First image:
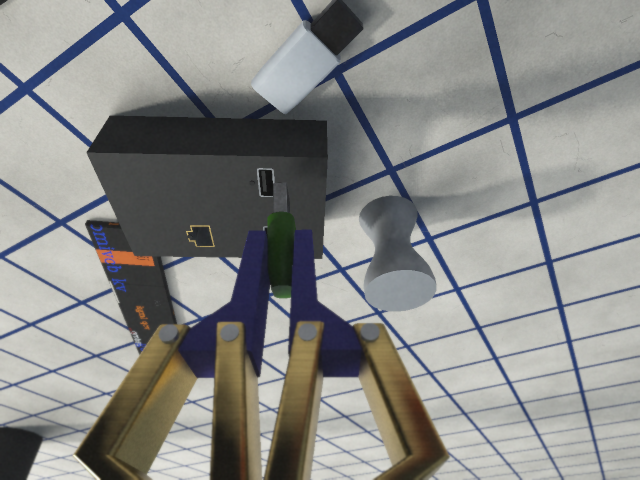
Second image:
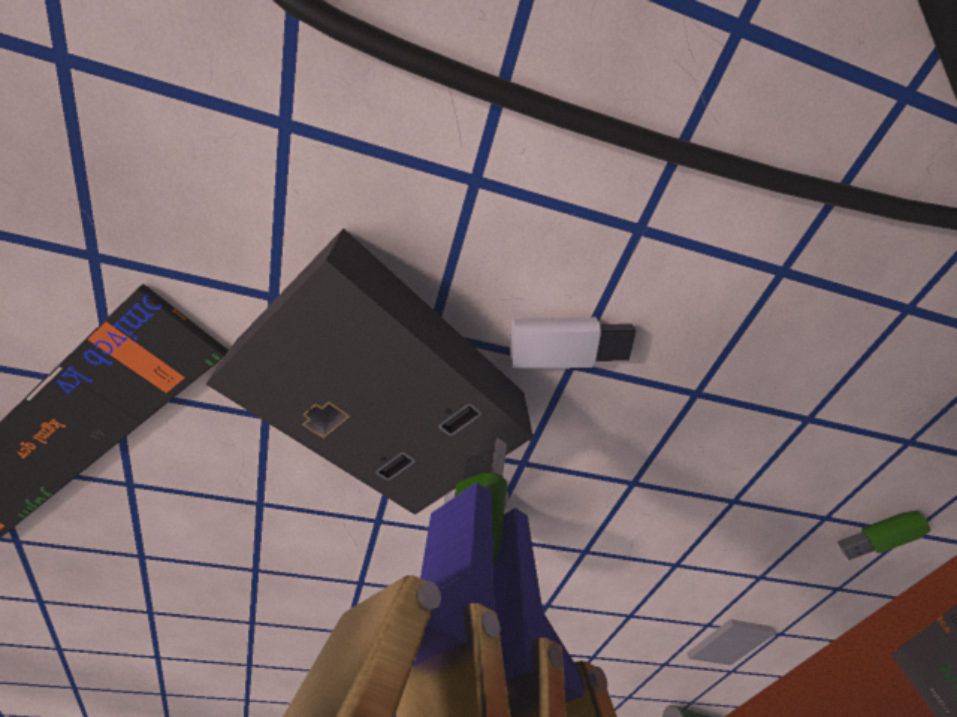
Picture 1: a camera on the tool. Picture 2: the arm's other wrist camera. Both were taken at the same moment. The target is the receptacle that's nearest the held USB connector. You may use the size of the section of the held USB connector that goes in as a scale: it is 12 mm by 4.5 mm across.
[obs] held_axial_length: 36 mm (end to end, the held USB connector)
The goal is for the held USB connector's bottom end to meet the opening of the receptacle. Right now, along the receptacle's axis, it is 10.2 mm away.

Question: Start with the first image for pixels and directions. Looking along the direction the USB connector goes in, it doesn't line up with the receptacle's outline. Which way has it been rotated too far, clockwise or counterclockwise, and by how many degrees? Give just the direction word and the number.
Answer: counterclockwise 3

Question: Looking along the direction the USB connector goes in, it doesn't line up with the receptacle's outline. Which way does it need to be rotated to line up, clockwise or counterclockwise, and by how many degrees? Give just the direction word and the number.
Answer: clockwise 3

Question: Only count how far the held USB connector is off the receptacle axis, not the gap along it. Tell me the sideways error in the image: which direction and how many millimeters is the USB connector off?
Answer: Right, 5.7 mm

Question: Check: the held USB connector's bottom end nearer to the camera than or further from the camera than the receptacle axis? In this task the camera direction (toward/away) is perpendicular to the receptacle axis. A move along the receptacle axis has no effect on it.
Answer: nearer

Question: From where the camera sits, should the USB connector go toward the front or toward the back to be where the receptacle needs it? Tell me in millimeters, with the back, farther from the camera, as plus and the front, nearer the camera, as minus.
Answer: +5.7 mm

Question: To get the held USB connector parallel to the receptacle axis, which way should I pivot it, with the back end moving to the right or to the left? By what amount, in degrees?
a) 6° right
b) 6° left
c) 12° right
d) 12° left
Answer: b

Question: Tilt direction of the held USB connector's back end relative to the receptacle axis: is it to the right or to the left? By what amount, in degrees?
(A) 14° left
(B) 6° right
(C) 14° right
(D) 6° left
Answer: B

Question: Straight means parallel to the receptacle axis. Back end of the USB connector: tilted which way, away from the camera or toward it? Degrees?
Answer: Away from the camera, 17°
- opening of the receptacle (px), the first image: [266, 183]
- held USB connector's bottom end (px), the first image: [281, 191]
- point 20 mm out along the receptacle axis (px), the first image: [261, 221]
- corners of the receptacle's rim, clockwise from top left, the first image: [258, 169], [272, 169], [273, 195], [261, 195]
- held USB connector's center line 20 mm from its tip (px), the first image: [282, 245]
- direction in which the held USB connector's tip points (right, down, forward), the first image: [-0.05, -0.91, 0.41]
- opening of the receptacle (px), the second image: [459, 420]
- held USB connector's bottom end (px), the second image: [487, 446]
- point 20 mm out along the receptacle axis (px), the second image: [461, 468]
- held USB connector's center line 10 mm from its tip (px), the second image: [482, 476]
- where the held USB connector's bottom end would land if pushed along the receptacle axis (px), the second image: [485, 422]
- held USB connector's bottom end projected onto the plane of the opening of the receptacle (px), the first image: [283, 172]
